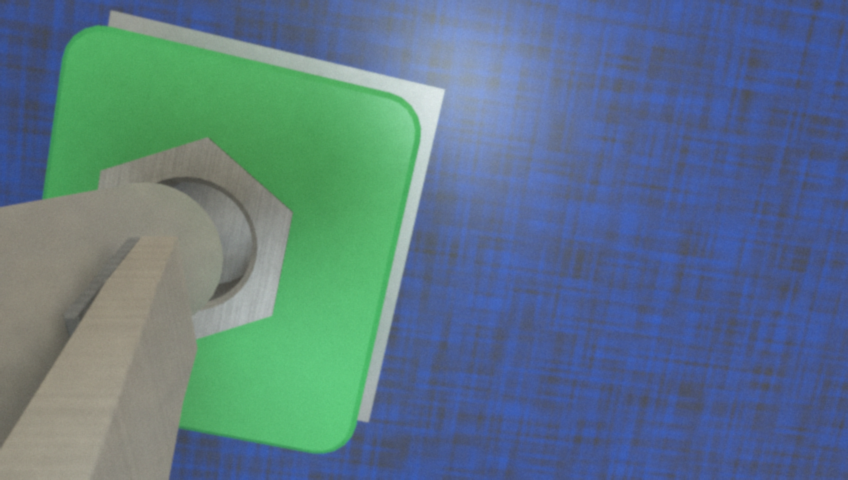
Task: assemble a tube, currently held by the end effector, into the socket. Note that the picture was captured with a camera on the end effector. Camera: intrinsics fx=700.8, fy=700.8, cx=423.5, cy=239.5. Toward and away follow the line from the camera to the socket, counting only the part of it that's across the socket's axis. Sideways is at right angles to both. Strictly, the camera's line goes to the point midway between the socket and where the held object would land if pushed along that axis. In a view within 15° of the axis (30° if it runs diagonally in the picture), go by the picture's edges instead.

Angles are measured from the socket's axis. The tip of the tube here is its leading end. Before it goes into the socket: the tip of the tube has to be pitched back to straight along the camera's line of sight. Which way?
Away from the lens

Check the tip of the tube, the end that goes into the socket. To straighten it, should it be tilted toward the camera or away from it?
Away from it

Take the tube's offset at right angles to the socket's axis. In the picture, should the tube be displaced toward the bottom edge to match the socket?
Yes

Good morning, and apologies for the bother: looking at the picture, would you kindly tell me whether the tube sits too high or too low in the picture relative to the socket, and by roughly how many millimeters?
Too high, by 3 mm

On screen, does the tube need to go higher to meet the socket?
No

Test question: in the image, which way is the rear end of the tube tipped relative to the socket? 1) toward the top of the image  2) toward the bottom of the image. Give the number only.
1

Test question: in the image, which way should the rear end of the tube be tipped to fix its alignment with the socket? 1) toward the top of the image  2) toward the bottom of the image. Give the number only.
2

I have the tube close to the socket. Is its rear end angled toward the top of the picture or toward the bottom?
Top
